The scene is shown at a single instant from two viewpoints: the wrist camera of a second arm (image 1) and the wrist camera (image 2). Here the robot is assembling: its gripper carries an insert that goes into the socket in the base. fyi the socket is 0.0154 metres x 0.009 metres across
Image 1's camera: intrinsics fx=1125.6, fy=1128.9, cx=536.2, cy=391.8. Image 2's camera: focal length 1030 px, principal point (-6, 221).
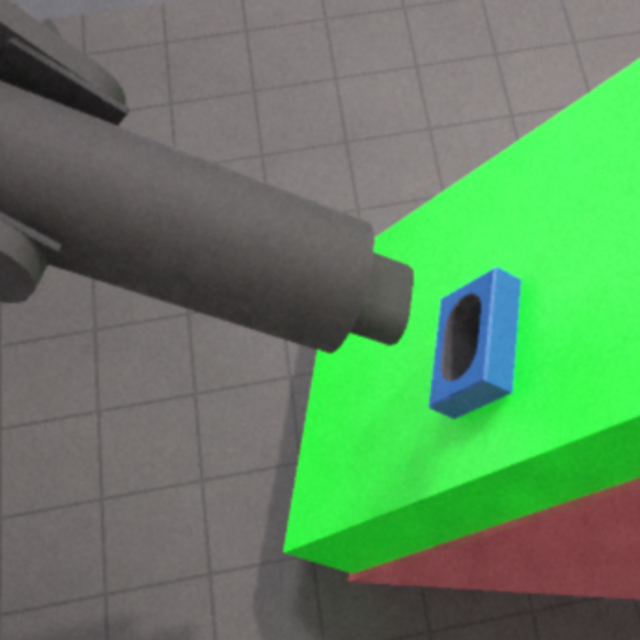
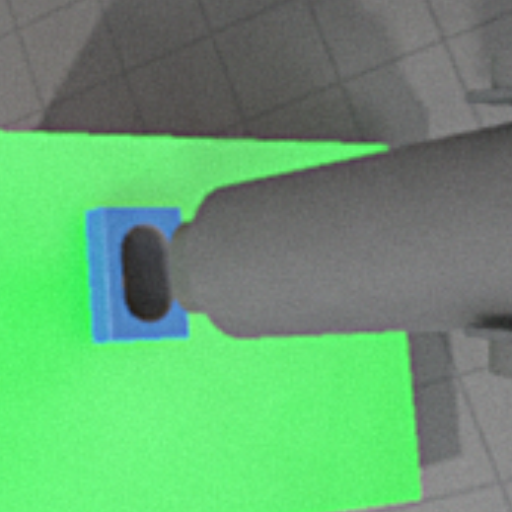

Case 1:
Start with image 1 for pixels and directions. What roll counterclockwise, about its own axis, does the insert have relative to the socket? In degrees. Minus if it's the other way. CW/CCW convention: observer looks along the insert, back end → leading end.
0
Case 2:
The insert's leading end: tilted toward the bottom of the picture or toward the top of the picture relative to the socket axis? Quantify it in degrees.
6° up
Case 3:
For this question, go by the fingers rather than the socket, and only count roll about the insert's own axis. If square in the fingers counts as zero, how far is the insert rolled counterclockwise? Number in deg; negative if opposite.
-1
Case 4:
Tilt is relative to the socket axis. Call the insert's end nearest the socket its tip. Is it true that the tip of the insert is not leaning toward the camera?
No
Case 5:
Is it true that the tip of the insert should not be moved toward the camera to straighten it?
Yes
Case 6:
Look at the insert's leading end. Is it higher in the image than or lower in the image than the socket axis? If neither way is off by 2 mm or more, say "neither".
neither
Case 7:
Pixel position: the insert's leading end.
(402, 306)
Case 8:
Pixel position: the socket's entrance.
(461, 336)
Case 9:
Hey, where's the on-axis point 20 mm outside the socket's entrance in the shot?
(360, 288)
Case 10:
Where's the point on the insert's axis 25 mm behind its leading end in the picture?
(250, 253)
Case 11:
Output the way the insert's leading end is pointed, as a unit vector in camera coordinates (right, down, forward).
[0.84, 0.28, 0.46]
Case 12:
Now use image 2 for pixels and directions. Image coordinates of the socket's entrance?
(147, 273)
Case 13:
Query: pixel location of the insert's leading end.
(189, 267)
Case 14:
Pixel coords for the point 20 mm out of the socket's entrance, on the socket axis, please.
(221, 262)
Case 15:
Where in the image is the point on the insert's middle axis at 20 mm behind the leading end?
(295, 253)
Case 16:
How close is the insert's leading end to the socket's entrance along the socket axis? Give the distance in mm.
12.2 mm
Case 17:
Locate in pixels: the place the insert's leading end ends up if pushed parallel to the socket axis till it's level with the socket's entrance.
(146, 274)
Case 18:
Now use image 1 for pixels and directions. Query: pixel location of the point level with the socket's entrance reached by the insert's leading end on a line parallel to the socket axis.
(461, 335)
